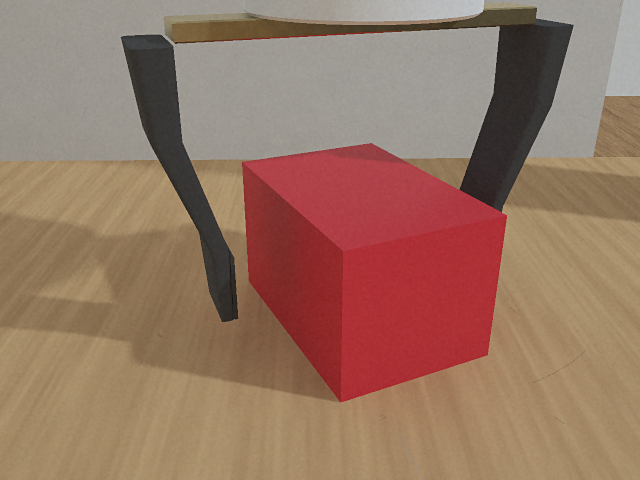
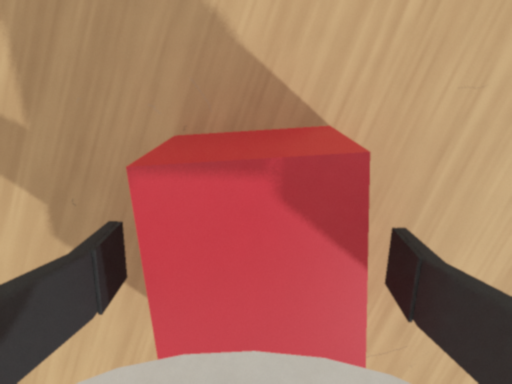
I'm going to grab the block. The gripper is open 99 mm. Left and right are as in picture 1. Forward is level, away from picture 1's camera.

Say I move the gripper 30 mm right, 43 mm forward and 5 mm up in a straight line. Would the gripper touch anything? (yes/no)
yes
